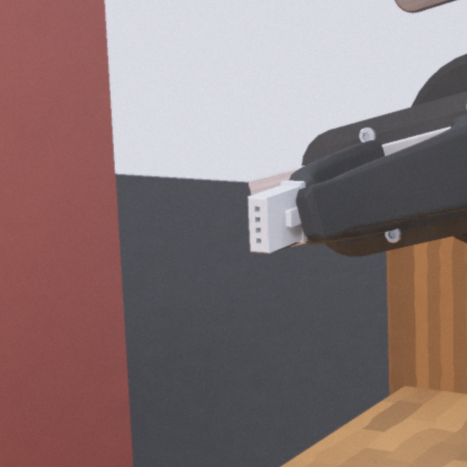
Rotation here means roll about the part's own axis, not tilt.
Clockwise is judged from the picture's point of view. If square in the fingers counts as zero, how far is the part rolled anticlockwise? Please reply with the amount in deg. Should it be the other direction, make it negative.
-15.3
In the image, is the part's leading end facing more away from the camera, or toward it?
Toward
